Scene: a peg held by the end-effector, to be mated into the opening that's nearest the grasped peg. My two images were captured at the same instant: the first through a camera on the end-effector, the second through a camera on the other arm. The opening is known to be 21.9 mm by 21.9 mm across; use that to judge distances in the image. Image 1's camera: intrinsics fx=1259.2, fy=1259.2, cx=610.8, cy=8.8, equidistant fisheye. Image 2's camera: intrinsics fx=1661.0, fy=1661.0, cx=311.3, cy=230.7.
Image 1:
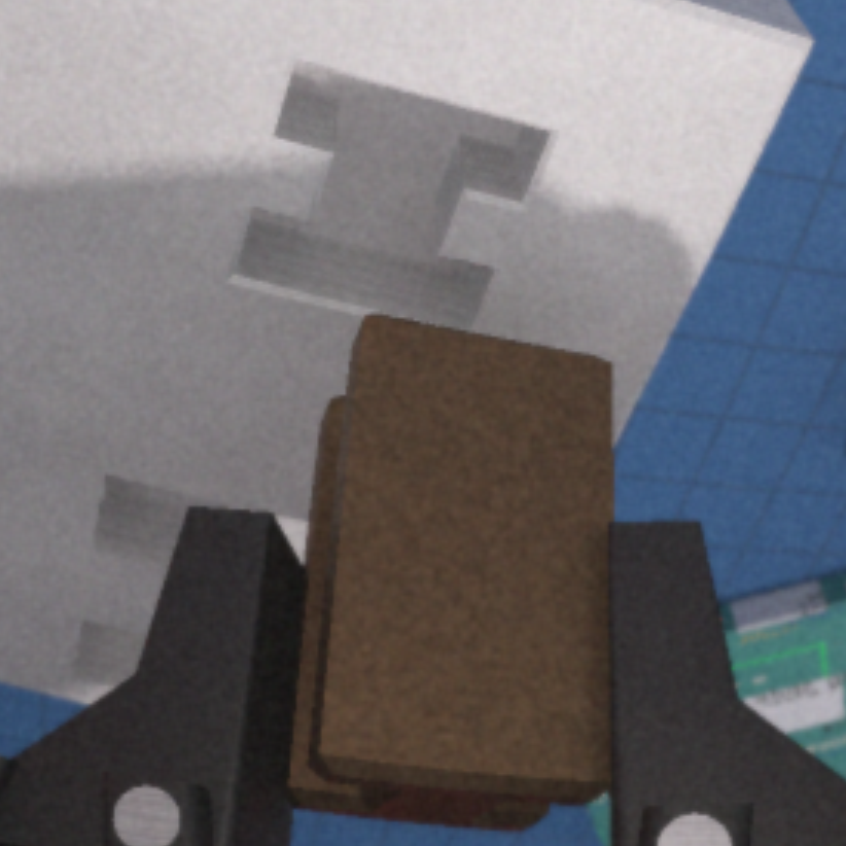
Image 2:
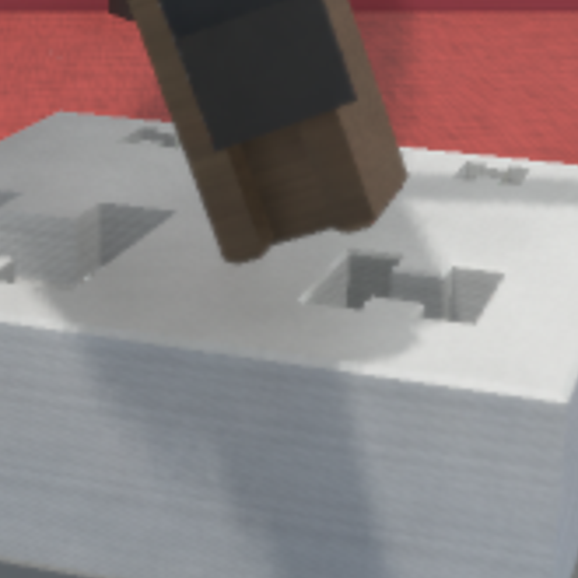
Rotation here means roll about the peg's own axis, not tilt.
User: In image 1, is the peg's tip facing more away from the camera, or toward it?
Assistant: Away
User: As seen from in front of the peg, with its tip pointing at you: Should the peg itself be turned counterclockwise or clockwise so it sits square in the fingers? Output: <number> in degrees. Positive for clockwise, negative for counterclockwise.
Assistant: 20
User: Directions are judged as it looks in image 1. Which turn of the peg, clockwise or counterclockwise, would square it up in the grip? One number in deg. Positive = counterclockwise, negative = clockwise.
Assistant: 20
